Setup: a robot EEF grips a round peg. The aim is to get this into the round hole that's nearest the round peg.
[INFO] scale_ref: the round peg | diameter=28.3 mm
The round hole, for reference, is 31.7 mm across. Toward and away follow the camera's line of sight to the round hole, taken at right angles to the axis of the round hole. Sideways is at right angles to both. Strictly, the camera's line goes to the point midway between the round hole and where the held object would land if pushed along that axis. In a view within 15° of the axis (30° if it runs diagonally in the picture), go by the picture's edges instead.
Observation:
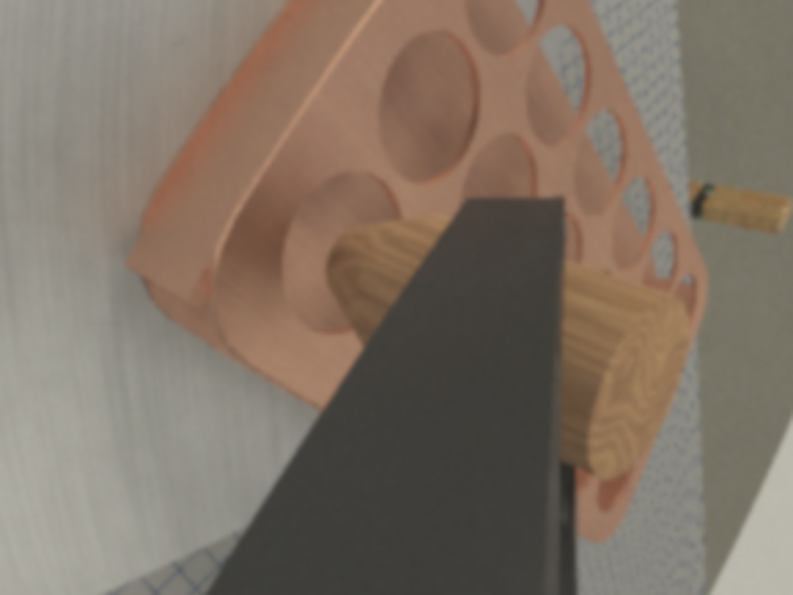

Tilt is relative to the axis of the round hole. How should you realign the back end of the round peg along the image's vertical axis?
Tilt it up

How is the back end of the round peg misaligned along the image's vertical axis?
Tilted down

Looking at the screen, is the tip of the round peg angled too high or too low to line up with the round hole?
Too high

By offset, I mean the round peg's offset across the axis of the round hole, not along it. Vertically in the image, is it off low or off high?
Low

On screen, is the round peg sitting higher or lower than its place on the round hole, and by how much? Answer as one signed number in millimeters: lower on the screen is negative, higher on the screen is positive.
-1.2 mm
